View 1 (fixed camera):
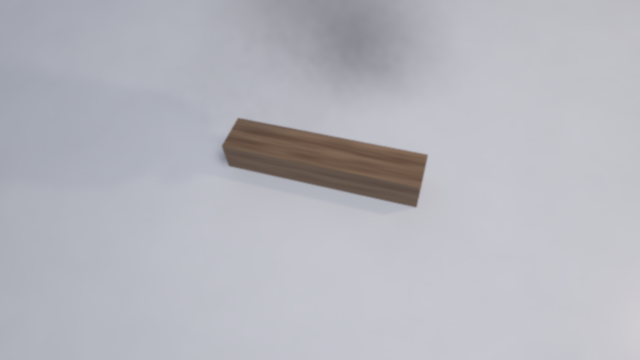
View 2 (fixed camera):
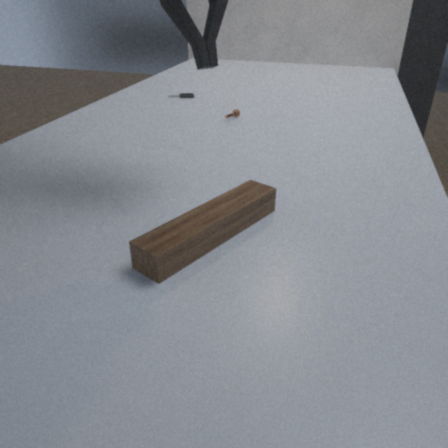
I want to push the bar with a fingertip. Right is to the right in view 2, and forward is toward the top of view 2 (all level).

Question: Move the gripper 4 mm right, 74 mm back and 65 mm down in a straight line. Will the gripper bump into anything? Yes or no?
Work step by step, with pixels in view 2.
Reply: Path of the gripper's tip: [207, 67] to [211, 177]
Height above the table: 111 mm to 46 mm
Nothing is in the way.
Answer: No
